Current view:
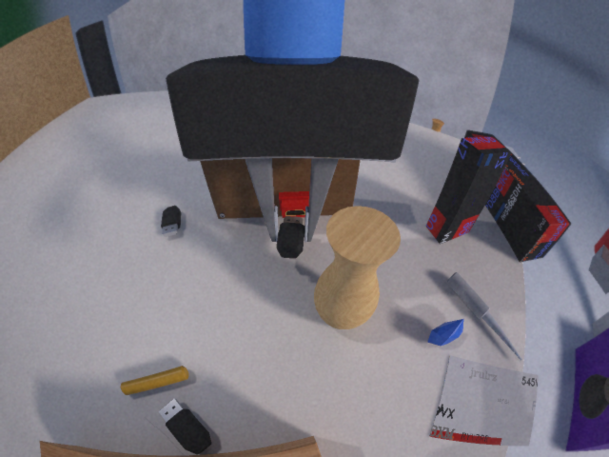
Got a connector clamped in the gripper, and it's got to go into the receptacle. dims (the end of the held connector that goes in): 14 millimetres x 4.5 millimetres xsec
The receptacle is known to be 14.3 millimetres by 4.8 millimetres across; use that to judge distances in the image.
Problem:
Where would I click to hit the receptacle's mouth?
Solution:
(295, 212)
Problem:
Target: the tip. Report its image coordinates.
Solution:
(293, 218)
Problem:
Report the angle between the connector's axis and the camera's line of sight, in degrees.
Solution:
46
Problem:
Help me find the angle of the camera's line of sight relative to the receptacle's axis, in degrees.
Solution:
44
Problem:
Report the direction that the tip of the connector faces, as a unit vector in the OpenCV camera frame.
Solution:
[0.07, -0.74, 0.67]
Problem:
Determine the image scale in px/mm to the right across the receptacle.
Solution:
1.3
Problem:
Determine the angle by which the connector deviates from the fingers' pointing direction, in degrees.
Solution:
91
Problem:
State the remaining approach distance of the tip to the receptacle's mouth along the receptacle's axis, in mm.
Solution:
5.1 mm
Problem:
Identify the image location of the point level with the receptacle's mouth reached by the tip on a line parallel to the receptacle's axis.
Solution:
(293, 213)
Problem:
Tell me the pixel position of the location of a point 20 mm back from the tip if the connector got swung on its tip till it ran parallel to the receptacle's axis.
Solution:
(293, 239)
